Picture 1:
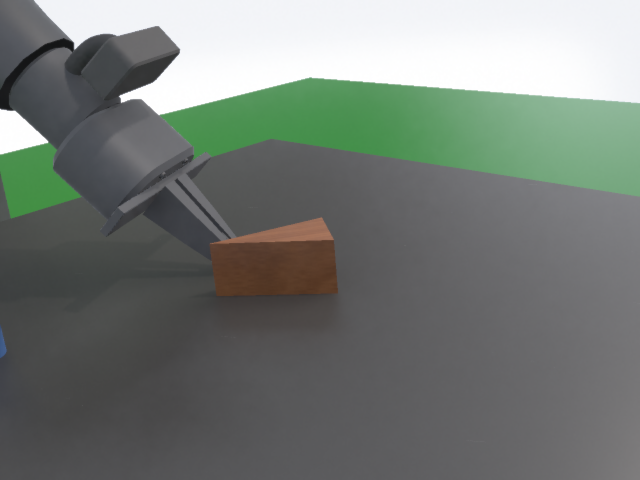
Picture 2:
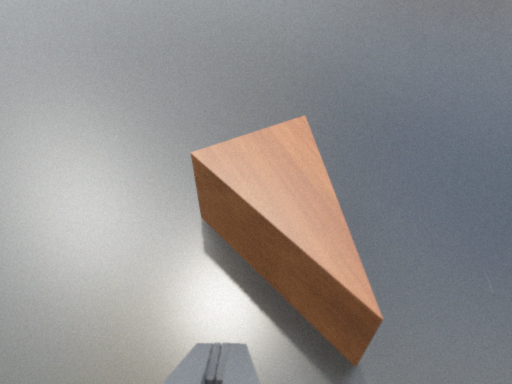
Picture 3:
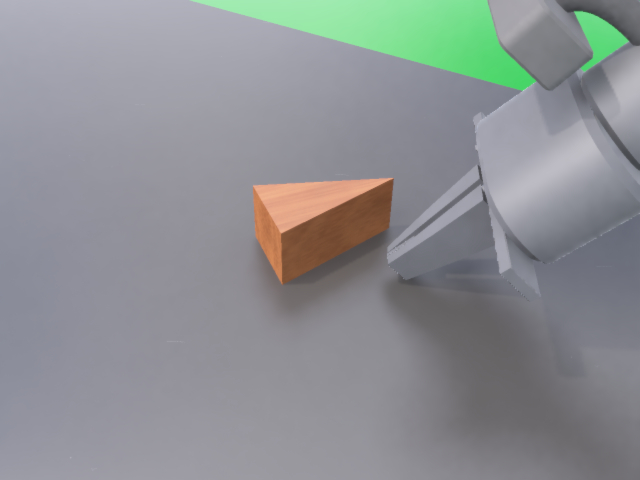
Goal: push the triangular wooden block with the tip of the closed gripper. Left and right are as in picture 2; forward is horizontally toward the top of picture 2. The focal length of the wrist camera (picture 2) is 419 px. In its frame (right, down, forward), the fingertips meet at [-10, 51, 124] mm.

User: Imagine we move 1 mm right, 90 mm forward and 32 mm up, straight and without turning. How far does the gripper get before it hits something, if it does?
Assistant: About 37 mm

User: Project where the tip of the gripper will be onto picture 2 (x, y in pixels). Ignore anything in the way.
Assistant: [231, 92]
